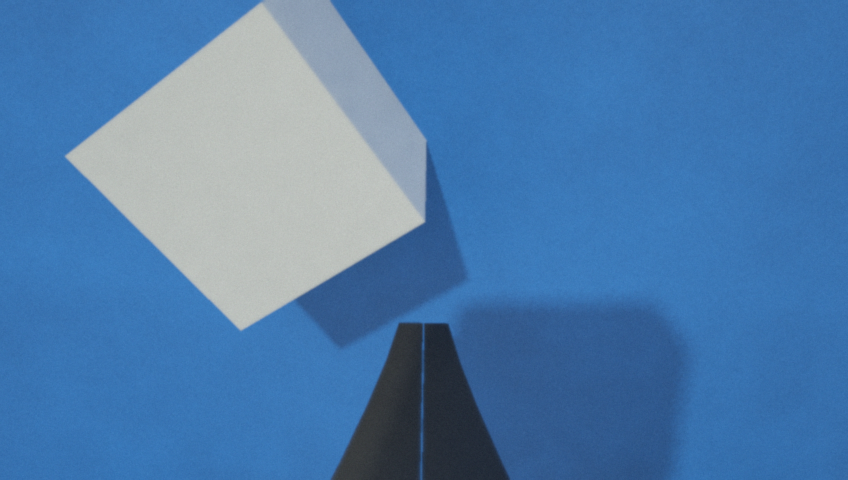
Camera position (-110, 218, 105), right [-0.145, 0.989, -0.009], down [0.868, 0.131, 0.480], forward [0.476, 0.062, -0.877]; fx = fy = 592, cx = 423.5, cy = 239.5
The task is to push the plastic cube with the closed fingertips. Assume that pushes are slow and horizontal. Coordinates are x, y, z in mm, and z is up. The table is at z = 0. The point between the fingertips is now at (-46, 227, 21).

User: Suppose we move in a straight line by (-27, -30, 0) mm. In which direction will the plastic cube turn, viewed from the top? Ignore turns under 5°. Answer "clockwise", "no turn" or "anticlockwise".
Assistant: clockwise
